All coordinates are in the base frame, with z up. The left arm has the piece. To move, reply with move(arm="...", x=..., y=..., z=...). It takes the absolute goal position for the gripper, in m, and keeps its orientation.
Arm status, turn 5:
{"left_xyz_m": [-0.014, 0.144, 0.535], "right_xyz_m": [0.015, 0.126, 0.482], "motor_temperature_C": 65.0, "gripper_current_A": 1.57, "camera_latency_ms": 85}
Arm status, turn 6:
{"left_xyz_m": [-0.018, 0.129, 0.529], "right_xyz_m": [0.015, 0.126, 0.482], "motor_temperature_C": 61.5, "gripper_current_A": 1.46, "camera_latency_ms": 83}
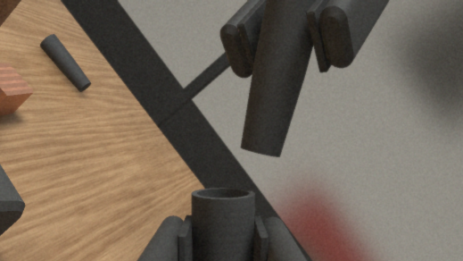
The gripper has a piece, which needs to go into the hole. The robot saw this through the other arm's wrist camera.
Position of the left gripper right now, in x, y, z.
[-0.018, 0.129, 0.529]
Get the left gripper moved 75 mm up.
move(arm="left", x=-0.018, y=0.129, z=0.604)
